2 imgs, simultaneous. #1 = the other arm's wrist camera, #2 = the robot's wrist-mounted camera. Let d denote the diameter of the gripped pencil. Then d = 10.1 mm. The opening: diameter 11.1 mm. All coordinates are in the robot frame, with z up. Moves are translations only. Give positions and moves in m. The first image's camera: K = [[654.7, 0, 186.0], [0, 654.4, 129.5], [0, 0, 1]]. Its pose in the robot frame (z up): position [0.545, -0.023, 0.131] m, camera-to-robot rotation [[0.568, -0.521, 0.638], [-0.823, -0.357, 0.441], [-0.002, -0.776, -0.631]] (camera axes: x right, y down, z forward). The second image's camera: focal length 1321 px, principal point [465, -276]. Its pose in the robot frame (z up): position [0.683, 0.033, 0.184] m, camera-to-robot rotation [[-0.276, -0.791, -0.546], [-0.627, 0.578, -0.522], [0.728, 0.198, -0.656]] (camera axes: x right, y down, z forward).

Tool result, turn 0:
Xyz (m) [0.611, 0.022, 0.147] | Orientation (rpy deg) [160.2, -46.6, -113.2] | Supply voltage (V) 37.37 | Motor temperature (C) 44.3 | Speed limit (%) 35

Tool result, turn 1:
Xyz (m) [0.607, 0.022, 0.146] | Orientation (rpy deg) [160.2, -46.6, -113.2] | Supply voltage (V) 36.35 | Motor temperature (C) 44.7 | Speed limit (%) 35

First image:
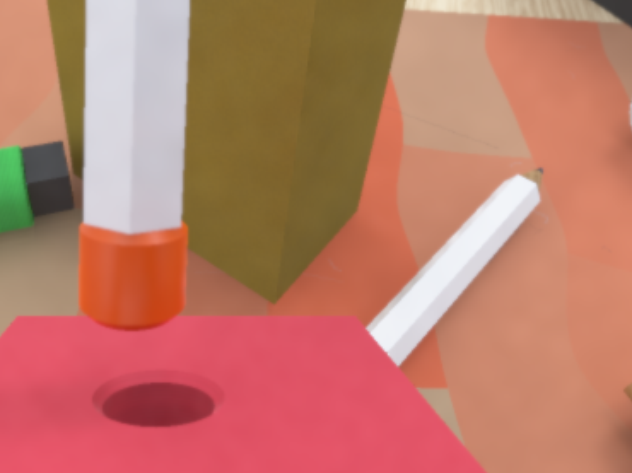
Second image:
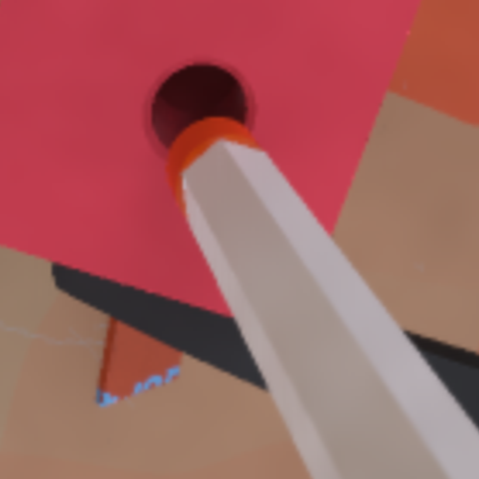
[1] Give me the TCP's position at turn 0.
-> [0.611, 0.022, 0.147]
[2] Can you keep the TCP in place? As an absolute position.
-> [0.607, 0.022, 0.146]
